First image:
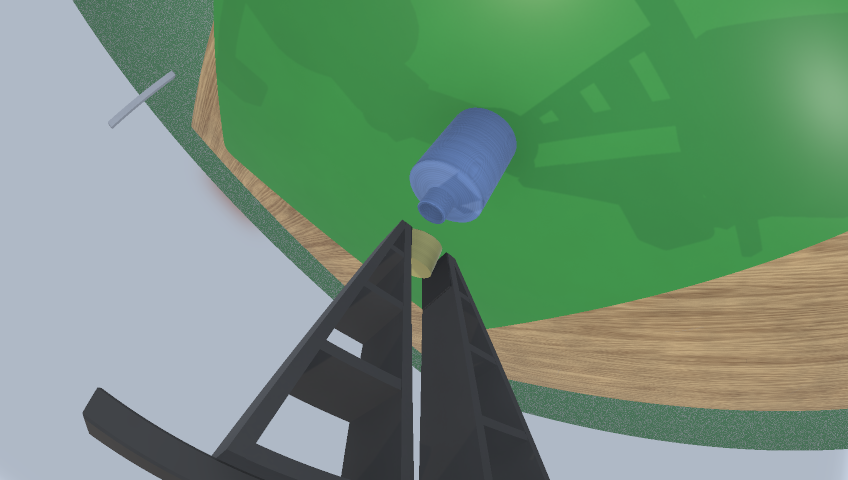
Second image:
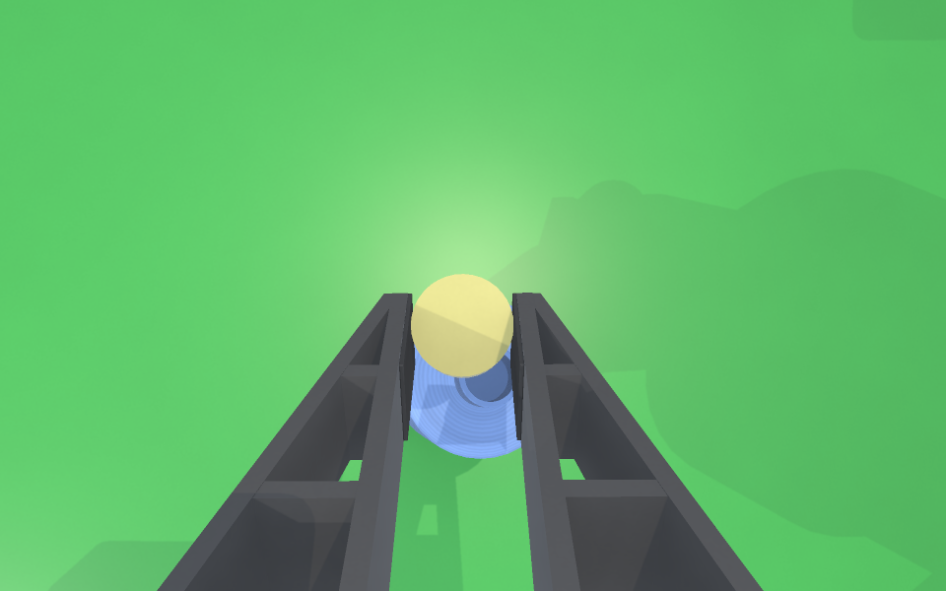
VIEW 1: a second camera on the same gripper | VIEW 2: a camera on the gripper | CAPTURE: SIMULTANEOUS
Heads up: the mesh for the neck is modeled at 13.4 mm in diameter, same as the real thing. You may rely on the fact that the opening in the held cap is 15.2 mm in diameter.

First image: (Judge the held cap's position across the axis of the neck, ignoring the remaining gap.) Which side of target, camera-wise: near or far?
Far.

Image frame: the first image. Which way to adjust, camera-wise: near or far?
Near.

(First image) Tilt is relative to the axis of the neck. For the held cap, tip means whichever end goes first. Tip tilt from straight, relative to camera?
2° toward the camera.

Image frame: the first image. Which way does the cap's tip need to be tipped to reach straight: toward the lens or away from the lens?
Away from the lens, by 2°.

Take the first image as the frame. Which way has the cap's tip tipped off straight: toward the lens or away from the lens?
Toward the lens, by 2°.

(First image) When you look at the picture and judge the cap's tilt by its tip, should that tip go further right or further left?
The tip should go further right.

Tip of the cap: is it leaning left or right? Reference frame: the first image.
Left.

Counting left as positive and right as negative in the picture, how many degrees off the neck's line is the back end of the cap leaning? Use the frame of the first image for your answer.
-7°
